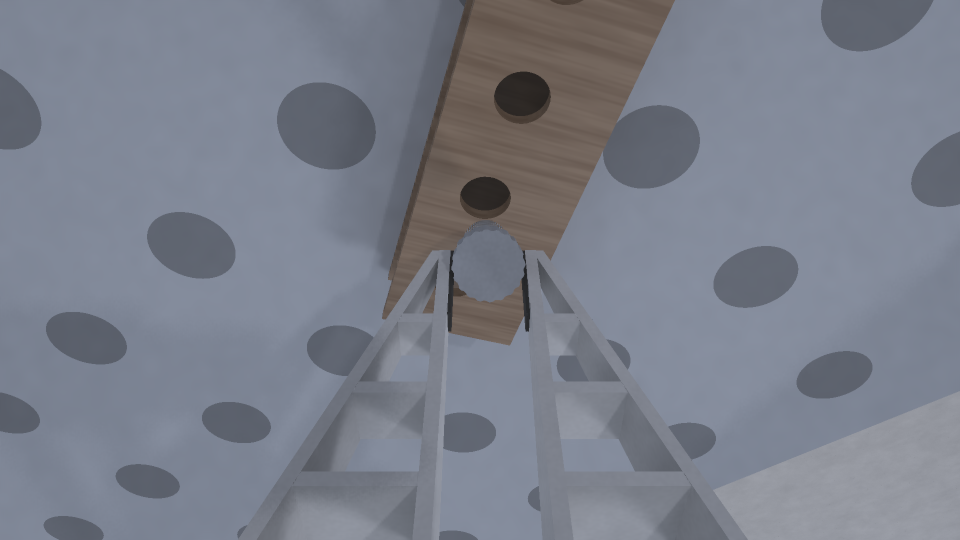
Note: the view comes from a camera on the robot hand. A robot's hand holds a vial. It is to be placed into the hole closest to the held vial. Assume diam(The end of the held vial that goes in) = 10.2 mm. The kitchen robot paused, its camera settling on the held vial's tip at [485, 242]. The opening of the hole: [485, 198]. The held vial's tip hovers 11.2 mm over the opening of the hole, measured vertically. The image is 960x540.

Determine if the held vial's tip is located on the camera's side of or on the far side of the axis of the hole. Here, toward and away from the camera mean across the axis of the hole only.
far side
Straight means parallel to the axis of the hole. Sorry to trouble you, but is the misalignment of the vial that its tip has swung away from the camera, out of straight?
Yes
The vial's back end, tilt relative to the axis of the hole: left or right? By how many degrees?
right, 0.7 deg
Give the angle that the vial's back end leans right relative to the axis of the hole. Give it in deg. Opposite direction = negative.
+0.7
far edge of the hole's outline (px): [485, 218]
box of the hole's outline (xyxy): [459, 176, 510, 218]
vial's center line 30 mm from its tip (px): [487, 260]
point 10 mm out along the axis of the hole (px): [485, 224]
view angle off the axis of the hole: 34.8 deg
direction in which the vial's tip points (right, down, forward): [0.00, -0.15, 0.99]
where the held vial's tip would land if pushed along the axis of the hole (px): [485, 212]
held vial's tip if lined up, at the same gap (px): [485, 227]
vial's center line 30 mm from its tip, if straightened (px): [486, 338]
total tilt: 31.9 deg
